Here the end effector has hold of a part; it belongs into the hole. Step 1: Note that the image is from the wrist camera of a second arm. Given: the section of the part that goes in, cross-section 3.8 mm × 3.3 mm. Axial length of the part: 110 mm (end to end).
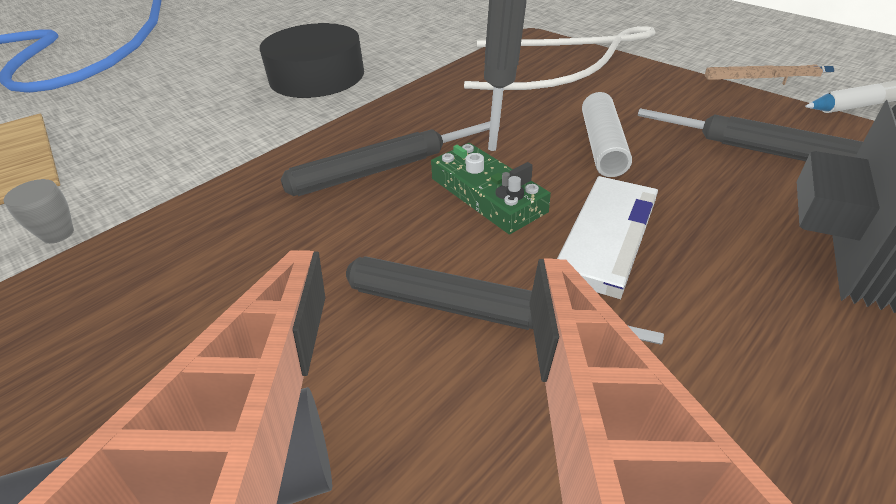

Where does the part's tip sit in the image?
(492,148)
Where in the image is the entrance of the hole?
(474,157)
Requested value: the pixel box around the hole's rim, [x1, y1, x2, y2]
[469, 154, 479, 160]
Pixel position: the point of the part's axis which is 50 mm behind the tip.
(503,39)
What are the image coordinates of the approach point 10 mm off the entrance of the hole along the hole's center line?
(474,136)
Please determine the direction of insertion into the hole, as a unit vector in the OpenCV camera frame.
[0.04, 0.74, 0.67]
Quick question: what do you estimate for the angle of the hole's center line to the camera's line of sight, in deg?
57°
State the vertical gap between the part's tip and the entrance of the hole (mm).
3.8 mm
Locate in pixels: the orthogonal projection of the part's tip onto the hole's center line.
(474,149)
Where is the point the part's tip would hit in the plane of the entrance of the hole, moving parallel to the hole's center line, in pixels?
(492,156)
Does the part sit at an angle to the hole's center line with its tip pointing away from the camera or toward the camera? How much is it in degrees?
away, 9°
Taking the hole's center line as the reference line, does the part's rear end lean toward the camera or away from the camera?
toward
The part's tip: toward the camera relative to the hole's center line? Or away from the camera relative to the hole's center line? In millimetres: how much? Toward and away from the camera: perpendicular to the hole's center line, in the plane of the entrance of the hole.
away, 0.7 mm
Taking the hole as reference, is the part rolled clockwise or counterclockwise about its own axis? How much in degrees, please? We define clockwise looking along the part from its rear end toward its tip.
Hard to tell from this view: probably between 1° counterclockwise and 49° counterclockwise. A closer look or another angle would help.
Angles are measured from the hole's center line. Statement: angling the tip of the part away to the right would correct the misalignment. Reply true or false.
true
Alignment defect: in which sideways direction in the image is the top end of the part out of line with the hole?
Right
